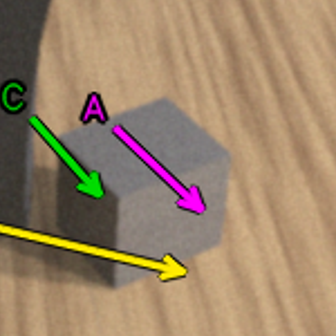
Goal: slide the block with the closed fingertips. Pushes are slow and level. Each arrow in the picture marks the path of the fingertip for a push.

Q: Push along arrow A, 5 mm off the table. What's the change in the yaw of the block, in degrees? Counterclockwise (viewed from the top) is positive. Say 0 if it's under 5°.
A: -61
